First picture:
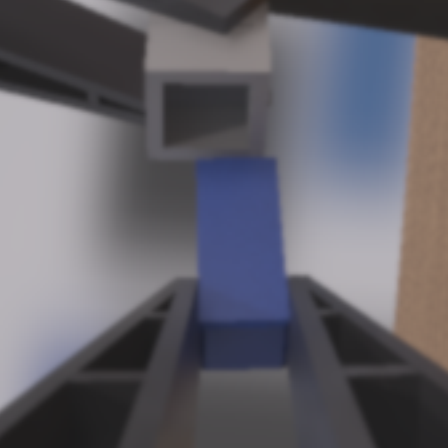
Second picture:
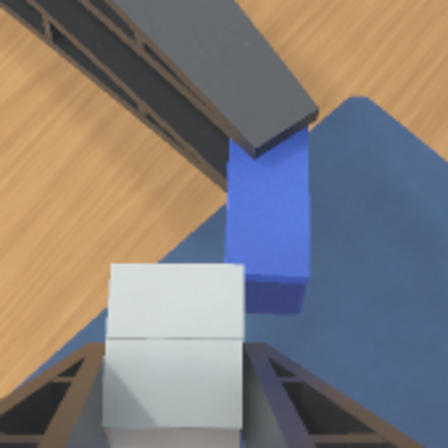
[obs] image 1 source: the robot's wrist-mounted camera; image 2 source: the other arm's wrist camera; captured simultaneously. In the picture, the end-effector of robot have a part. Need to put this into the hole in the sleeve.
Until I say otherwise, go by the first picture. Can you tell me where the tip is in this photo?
(236, 181)
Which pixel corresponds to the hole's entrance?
(206, 117)
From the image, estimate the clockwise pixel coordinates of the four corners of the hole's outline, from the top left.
(162, 83), (253, 84), (248, 149), (163, 148)
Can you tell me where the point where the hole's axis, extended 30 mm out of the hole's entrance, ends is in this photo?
(205, 269)
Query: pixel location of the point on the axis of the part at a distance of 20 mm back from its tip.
(240, 280)
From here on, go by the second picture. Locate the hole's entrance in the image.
(180, 292)
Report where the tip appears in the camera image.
(264, 298)
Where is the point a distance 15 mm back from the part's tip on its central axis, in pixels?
(265, 214)
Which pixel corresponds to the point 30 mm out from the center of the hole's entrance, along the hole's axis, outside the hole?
(186, 125)
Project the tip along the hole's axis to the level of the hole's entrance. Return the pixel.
(264, 307)
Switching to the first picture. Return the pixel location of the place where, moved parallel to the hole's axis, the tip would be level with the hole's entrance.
(236, 174)
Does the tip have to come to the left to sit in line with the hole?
Yes
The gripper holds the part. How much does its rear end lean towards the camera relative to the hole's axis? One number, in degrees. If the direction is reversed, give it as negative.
-1
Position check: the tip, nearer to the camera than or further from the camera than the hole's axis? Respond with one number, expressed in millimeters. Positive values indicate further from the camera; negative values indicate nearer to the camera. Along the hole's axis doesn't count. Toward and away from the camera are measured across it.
12.7
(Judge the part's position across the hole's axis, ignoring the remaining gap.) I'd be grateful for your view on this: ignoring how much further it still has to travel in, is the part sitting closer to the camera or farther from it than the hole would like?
farther
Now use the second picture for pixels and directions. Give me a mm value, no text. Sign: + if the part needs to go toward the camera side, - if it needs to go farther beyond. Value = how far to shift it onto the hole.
4.8
